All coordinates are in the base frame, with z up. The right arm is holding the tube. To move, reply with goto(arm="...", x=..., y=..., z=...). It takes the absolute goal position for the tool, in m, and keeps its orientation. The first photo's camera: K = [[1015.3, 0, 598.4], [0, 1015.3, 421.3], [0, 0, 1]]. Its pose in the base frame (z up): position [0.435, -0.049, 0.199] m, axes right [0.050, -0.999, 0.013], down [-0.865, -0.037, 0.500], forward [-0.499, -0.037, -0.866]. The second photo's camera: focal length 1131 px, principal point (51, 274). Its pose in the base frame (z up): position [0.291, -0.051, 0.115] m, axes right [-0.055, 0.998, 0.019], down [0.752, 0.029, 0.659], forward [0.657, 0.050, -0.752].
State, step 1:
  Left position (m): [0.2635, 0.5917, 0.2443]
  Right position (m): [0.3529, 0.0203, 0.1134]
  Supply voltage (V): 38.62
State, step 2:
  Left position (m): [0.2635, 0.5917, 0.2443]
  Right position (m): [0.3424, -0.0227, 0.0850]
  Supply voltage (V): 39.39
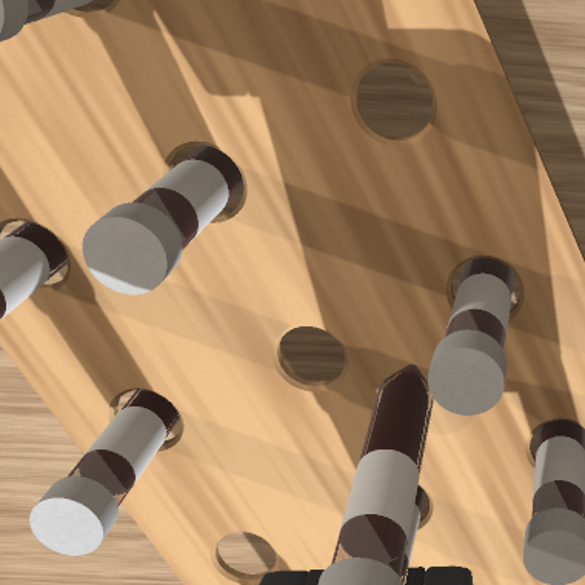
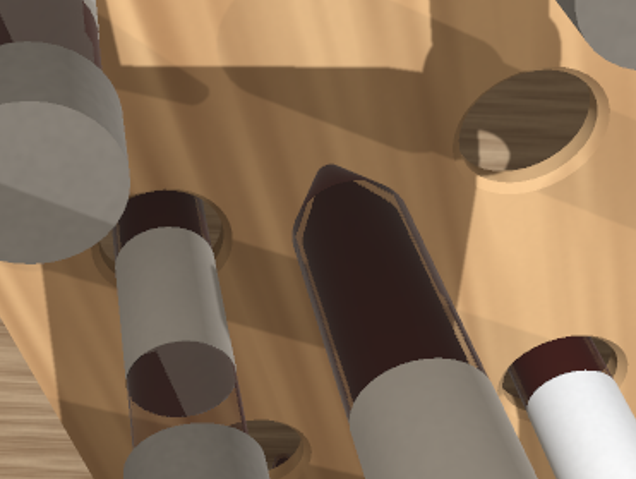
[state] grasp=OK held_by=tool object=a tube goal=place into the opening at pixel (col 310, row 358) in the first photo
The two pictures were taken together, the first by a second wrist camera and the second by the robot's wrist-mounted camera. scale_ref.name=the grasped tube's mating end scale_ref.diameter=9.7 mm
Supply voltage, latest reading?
39.39 V

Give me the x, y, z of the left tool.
[0.2635, 0.5917, 0.2443]
